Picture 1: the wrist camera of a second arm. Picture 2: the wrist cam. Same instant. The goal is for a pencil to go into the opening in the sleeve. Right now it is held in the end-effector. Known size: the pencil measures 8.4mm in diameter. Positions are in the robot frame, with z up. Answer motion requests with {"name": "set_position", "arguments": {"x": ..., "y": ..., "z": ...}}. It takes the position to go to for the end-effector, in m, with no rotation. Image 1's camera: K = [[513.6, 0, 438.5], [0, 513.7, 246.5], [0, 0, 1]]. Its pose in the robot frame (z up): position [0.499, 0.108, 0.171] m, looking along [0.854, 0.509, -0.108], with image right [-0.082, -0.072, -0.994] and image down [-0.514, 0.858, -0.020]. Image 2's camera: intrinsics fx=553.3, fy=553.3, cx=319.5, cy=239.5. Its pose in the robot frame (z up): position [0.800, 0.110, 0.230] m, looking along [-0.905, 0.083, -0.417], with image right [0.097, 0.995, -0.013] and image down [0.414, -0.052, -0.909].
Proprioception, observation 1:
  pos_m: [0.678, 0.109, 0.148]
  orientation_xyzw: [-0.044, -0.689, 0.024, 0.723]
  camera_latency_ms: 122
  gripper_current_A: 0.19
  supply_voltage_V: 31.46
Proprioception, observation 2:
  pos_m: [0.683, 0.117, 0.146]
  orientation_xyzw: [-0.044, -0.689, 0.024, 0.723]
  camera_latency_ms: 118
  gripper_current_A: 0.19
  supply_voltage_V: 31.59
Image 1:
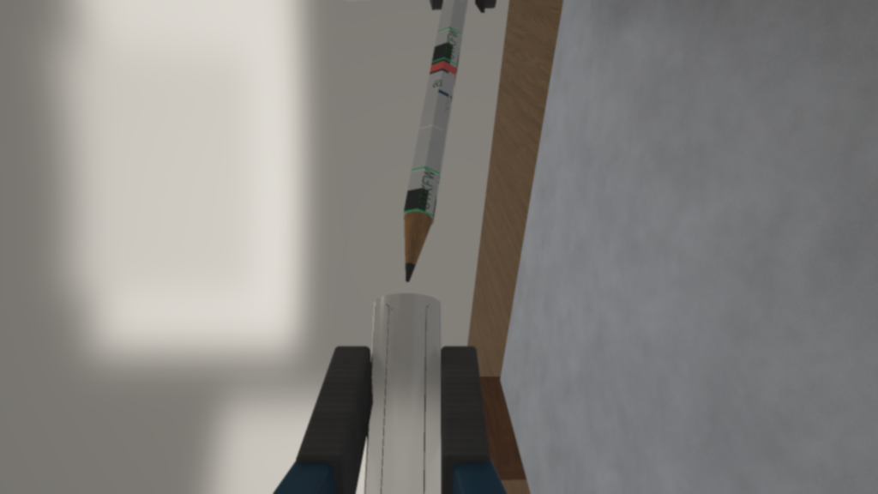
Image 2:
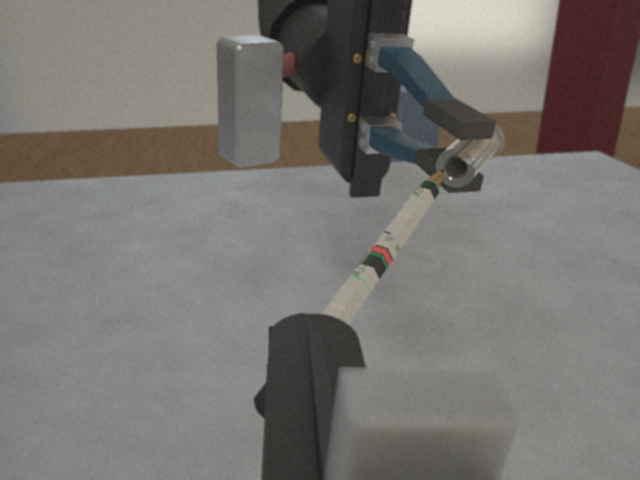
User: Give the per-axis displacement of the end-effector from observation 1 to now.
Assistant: [0.005, 0.008, -0.002]
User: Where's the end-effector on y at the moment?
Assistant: 0.117 m
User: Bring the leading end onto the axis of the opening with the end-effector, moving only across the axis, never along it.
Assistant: {"name": "set_position", "arguments": {"x": 0.685, "y": 0.120, "z": 0.146}}
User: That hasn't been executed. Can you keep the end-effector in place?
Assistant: {"name": "set_position", "arguments": {"x": 0.683, "y": 0.117, "z": 0.146}}
